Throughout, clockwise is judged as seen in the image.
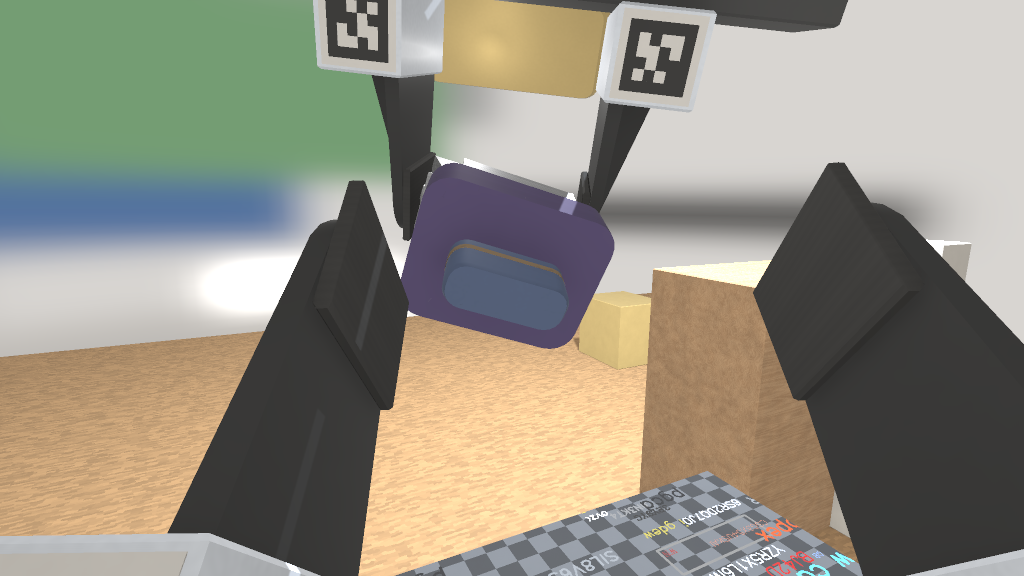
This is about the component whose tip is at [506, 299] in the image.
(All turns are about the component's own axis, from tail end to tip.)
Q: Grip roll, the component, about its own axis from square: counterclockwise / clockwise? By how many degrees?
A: clockwise, 13°
